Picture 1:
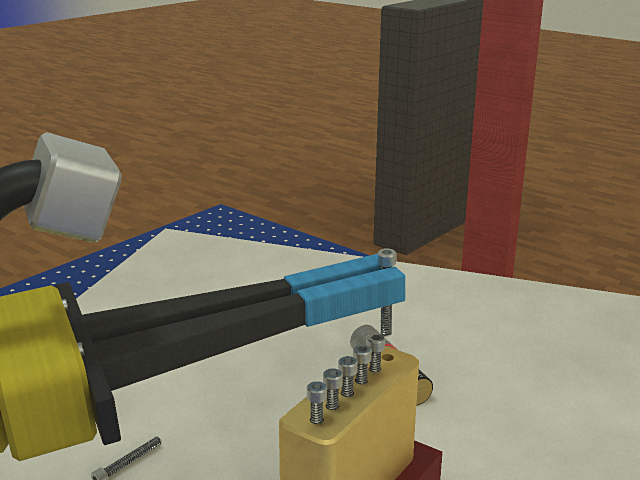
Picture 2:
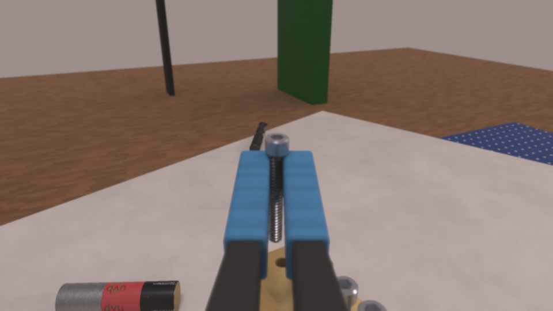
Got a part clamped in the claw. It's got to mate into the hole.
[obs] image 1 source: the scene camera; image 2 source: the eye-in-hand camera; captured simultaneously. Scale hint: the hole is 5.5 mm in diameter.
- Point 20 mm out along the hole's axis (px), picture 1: (389, 317)
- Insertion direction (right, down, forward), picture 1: [0.00, 0.91, 0.41]

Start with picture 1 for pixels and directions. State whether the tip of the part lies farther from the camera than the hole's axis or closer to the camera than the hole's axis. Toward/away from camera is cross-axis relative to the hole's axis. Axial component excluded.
Farther
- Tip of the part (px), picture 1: (386, 333)
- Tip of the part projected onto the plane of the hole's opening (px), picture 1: (385, 354)
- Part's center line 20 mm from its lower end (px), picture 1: (386, 293)
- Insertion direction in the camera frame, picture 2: [0.00, 0.92, 0.40]

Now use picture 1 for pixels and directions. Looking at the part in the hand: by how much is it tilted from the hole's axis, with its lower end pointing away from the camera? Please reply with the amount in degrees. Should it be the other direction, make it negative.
2

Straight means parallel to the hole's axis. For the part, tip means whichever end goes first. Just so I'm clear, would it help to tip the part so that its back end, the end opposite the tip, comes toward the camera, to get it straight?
No
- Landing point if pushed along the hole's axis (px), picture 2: (275, 262)
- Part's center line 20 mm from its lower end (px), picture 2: (276, 190)
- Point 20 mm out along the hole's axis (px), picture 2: (282, 216)
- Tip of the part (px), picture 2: (275, 239)
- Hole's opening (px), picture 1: (387, 357)
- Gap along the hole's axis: 10.3 mm

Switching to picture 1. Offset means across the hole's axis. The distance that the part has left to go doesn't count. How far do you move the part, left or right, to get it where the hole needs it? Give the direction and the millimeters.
1.1 mm right

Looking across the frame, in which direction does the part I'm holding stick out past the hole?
To the left.
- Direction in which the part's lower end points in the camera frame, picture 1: [0.03, 0.90, 0.44]
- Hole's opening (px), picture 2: (282, 262)
